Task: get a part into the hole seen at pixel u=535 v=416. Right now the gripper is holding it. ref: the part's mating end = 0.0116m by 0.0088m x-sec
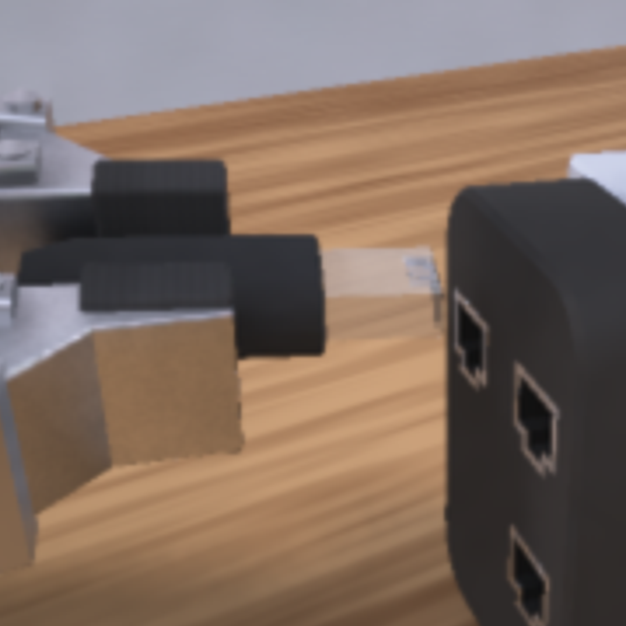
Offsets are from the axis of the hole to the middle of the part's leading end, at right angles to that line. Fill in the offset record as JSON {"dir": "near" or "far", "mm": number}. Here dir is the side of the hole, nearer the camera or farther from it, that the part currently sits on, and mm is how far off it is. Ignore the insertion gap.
{"dir": "far", "mm": 11.5}

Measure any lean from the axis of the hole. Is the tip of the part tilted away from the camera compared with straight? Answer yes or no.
no

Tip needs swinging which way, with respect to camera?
Away from the camera.

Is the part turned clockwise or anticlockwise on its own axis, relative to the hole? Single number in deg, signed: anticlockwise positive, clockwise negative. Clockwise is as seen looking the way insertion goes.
-10

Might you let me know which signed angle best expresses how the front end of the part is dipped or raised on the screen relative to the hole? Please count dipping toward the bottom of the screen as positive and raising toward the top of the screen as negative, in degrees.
+5°

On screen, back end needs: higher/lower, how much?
Lower, 5°

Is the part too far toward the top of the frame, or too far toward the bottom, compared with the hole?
Too far toward the top

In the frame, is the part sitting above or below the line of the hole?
Above
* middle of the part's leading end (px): (436, 291)
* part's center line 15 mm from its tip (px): (321, 294)
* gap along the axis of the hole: 7.4 mm
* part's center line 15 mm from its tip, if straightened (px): (324, 302)
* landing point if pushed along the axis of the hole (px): (489, 285)
